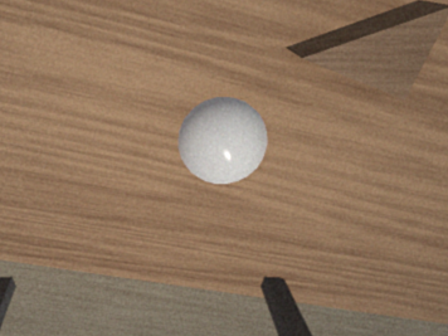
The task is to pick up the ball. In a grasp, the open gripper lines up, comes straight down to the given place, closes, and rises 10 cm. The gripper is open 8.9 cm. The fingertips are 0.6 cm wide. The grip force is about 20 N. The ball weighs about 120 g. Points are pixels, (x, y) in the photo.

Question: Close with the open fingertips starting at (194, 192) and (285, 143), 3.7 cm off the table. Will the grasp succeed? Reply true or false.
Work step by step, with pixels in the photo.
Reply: Way in: clear.
The fingers overlap it by 1.6 cm from their tips.
They only catch its edge, so the first finger pushes it aside.
Answer: false
